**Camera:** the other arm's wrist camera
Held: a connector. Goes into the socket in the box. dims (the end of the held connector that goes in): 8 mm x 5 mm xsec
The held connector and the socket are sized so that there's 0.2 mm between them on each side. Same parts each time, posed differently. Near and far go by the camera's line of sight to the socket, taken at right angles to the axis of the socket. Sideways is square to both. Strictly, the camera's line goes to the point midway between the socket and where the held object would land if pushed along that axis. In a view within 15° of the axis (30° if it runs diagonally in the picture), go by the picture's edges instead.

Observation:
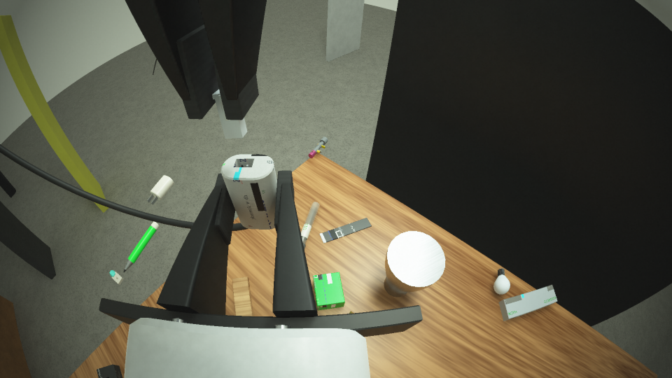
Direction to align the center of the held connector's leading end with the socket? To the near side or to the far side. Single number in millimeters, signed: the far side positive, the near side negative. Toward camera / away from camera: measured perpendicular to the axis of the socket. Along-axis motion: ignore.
-1.8
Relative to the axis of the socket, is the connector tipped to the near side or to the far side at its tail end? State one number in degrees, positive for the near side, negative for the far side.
-9
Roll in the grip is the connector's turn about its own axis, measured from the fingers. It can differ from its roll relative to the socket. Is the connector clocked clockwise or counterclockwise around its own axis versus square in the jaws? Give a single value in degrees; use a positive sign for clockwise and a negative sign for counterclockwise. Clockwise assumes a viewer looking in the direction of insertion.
0

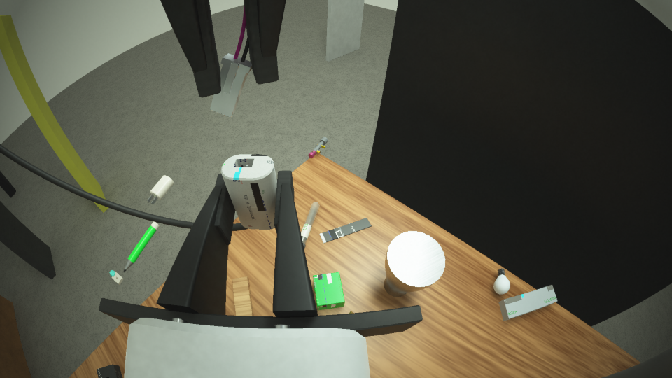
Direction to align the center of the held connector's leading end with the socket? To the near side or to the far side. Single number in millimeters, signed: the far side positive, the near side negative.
4.7
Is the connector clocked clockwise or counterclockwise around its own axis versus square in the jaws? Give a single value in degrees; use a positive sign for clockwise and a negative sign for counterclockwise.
22

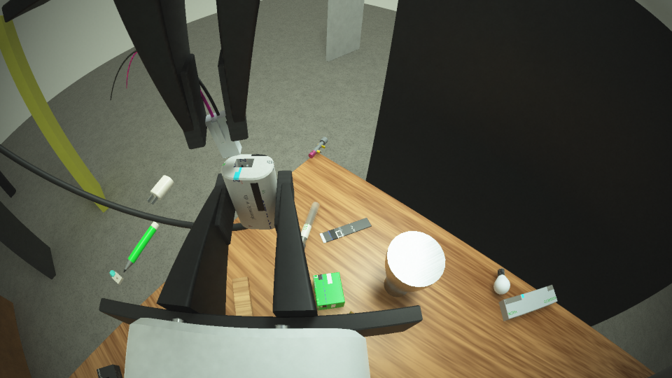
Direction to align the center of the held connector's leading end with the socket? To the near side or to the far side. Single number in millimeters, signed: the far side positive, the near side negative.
-2.7
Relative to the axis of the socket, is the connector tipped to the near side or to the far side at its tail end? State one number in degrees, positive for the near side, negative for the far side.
-4
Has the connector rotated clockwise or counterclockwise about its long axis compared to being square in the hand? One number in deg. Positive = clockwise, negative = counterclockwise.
11

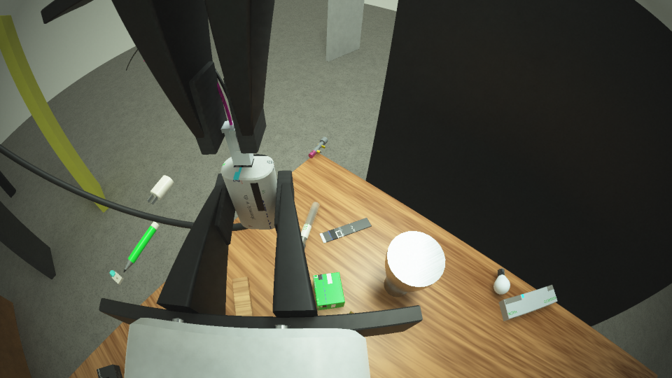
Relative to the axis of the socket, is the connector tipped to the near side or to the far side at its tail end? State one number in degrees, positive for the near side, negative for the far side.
-1
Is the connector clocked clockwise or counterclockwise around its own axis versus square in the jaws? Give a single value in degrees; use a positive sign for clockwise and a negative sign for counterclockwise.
0

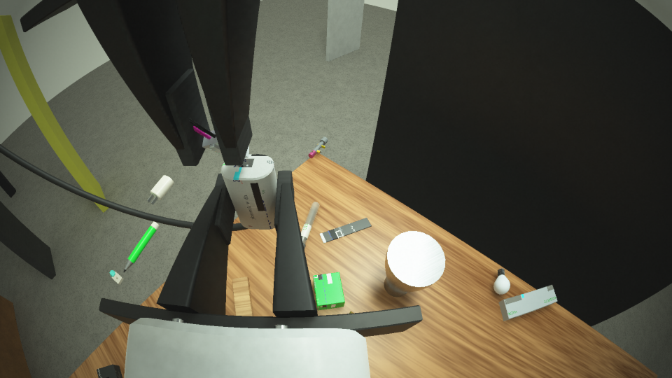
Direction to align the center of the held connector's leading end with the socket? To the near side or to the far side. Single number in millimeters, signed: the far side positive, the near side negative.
0.0
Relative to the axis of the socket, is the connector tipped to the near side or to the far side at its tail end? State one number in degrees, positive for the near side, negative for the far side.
21
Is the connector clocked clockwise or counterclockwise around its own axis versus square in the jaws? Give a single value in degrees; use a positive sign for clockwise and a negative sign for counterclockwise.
-5

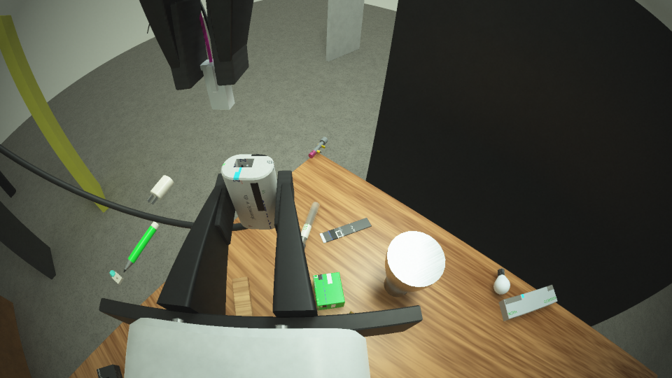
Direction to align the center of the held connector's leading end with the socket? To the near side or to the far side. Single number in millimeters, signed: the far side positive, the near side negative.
-7.4
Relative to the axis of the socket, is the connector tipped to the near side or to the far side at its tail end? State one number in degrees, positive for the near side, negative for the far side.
0
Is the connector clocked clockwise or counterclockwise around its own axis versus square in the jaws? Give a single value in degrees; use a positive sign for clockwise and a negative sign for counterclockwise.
8

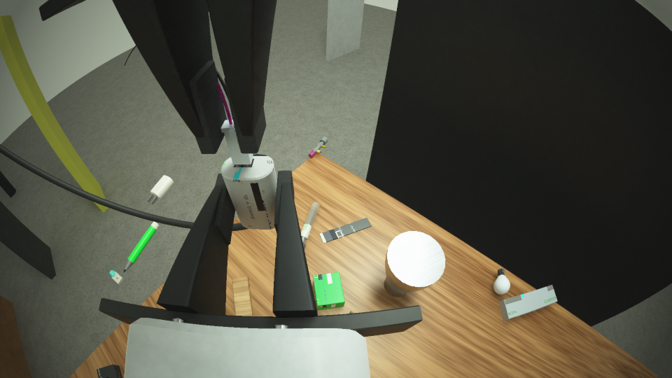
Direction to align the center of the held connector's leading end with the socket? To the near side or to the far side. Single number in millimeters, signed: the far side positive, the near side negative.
0.0
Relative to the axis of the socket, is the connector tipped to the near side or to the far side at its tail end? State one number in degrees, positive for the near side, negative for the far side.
0
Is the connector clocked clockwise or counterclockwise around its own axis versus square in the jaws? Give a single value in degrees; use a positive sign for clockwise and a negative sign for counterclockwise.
0

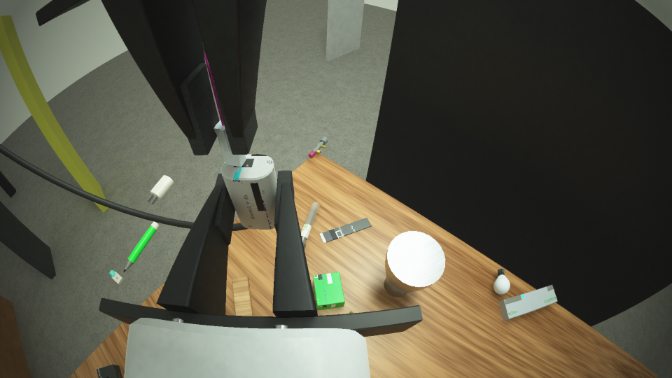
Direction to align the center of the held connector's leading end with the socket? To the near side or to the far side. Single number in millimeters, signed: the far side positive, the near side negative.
-1.7
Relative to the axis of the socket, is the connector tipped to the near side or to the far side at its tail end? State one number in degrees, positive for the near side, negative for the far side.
-1
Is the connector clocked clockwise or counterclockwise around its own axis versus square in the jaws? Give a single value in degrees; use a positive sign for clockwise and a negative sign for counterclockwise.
14
